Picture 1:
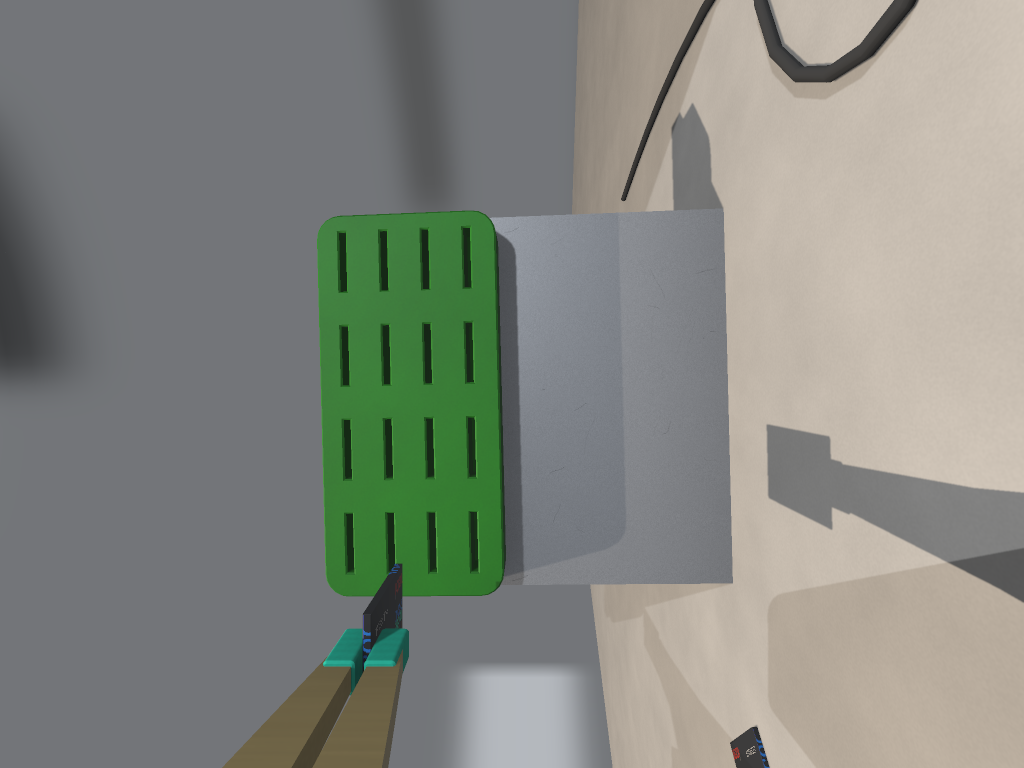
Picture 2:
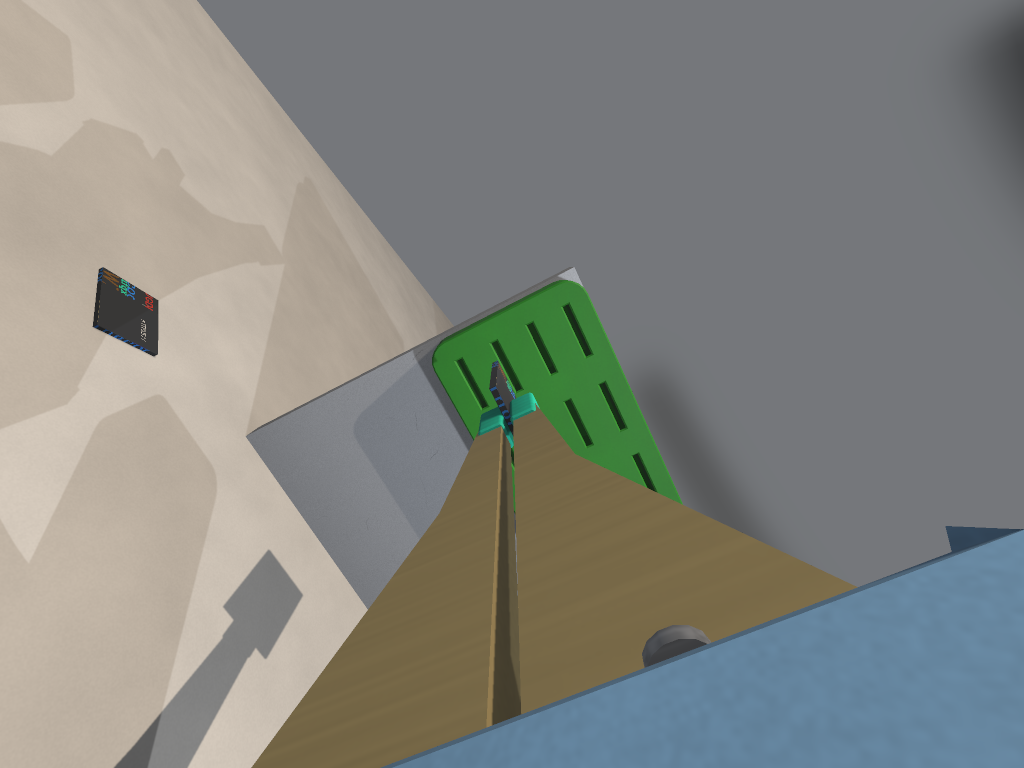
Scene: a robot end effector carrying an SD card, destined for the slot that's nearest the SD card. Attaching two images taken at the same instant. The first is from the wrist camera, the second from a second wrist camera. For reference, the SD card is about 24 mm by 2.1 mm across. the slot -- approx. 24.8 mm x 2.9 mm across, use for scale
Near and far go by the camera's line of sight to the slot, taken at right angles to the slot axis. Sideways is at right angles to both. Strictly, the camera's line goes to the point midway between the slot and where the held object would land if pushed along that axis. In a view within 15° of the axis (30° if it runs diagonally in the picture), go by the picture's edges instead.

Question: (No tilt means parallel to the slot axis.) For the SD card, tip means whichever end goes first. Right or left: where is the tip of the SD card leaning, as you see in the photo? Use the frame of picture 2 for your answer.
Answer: right
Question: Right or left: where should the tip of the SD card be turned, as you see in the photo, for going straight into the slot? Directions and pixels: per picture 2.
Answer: left
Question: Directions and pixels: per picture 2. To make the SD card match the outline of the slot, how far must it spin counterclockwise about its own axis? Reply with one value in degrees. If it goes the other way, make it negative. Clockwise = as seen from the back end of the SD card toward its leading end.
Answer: 1
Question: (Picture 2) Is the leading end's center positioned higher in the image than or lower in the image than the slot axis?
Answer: higher
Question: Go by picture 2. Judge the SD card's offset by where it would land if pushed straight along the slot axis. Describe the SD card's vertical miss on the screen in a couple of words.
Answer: Too far up
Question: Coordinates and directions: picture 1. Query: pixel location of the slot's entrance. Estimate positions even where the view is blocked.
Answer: (432, 542)
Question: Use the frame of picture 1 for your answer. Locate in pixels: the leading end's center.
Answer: (399, 601)
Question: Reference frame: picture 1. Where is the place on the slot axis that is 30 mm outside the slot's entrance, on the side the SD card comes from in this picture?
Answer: (414, 572)
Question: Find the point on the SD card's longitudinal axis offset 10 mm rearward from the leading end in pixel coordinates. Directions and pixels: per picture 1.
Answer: (390, 617)
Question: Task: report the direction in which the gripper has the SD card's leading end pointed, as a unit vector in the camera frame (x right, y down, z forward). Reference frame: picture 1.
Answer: [0.00, 0.00, 1.00]
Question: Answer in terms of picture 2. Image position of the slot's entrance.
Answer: (506, 366)
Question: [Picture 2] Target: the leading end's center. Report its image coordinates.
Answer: (510, 392)
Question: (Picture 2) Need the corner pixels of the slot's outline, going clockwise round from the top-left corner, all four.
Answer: (491, 343), (496, 340), (522, 389), (516, 391)
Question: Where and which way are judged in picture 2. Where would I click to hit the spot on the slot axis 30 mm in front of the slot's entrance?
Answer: (509, 383)
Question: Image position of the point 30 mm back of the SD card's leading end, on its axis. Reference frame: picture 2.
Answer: (511, 422)
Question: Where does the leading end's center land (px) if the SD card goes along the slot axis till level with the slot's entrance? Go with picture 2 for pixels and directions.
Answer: (505, 363)
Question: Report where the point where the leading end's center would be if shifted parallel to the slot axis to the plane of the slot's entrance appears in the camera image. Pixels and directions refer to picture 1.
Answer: (432, 546)
